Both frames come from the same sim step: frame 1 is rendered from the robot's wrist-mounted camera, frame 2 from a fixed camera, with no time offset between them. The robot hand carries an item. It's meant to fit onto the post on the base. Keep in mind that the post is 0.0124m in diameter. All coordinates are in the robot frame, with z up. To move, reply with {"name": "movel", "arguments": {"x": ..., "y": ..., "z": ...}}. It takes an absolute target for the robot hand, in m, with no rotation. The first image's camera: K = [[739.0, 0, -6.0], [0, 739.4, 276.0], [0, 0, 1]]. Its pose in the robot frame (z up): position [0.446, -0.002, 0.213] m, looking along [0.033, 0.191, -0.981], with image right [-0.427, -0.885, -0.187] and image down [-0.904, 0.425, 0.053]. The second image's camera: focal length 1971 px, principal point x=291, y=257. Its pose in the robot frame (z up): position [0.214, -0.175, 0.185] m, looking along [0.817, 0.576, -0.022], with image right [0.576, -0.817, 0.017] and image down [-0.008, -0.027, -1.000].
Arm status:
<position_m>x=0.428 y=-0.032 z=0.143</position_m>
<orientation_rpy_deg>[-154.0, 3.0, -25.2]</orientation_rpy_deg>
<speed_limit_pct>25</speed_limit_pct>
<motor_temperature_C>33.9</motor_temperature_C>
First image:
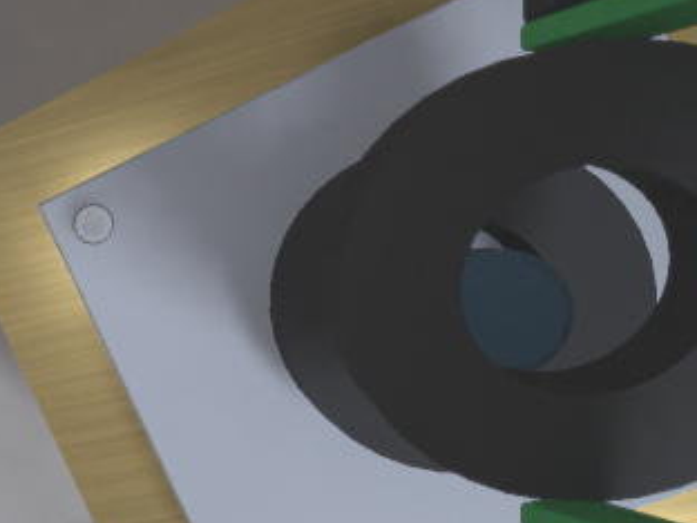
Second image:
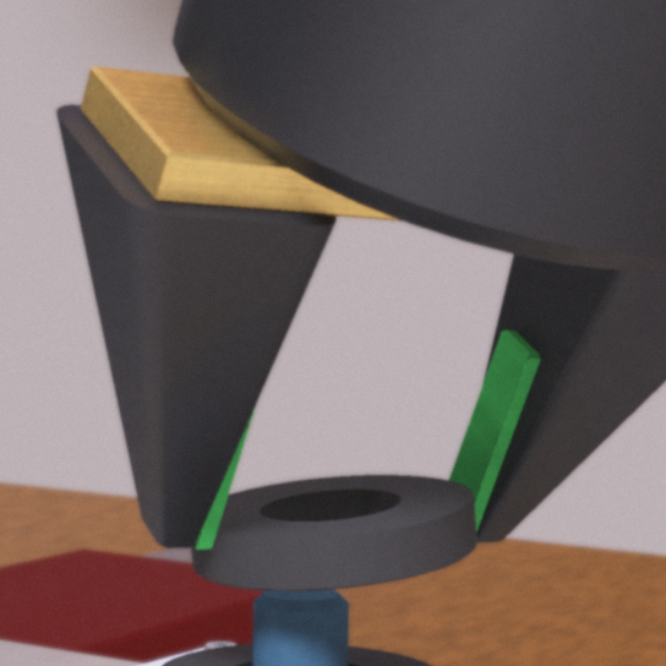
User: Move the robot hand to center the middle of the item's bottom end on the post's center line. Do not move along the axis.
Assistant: {"name": "movel", "arguments": {"x": 0.424, "y": -0.029, "z": 0.143}}
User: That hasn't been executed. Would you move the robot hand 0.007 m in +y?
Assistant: {"name": "movel", "arguments": {"x": 0.428, "y": -0.025, "z": 0.143}}
